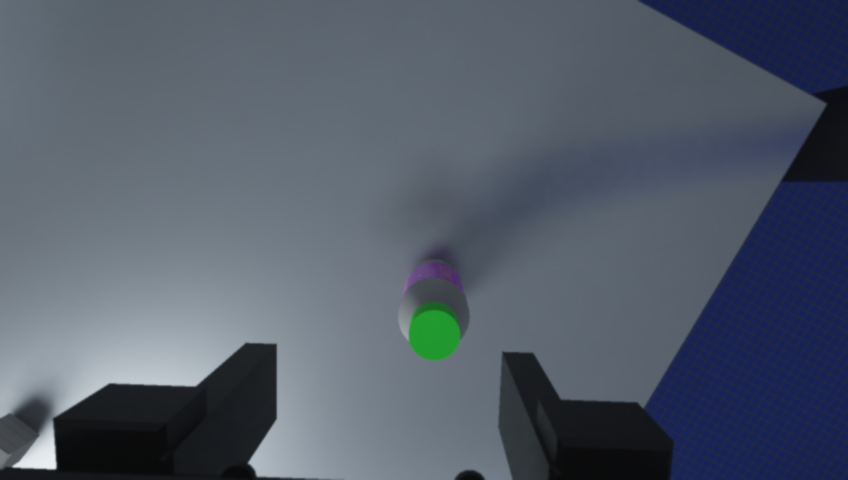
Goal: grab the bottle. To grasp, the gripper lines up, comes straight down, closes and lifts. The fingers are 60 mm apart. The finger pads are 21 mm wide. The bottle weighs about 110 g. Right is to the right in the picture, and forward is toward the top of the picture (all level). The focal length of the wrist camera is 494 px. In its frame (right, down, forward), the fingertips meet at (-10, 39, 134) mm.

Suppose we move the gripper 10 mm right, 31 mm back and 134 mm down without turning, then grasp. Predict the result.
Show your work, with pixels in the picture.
Open fingertips: (374, 336) and (484, 339)
Their height above the table: 120 mm
Way in: clear.
The fingers overlap it by 4 mm from their tips.
Width at the pads: 27 mm
Once gripped, the pads press on it head-on.
Weight: about 110 g
Center of mass: (433, 303), 2 mm horizontally from the middle of where it's gripped
The pads can hold that.
Answer: It's held firmly, and lifts cleanly.
